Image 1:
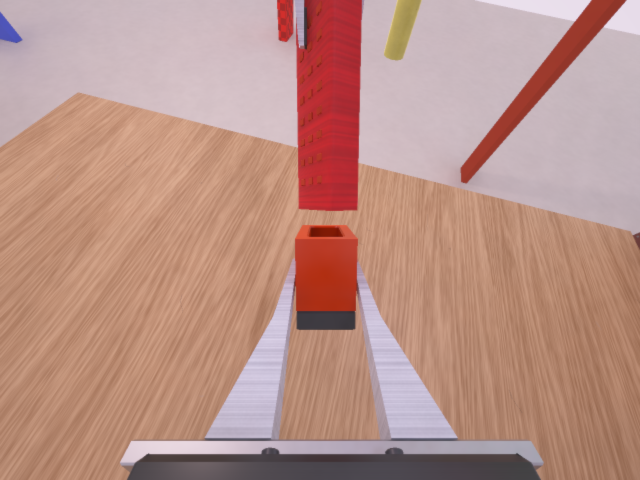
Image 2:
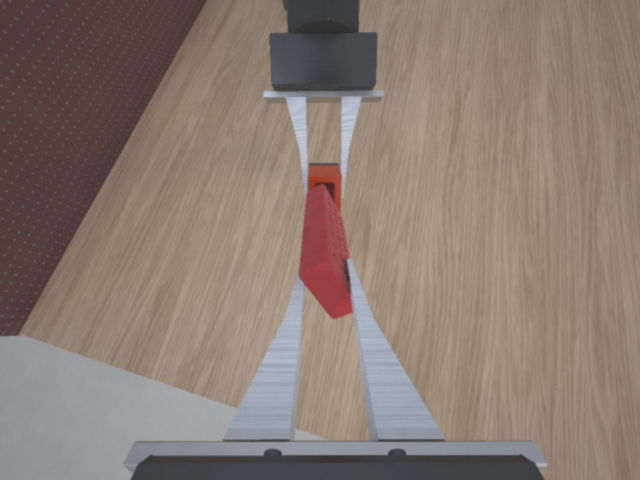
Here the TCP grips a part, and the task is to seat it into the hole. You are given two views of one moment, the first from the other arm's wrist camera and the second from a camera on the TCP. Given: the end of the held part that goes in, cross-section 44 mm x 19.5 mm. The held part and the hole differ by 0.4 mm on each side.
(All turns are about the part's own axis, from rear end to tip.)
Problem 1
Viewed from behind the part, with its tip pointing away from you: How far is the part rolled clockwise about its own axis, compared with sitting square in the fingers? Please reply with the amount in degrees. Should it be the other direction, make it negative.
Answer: -28
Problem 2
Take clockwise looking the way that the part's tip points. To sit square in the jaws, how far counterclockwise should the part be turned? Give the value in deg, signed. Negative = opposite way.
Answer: -28
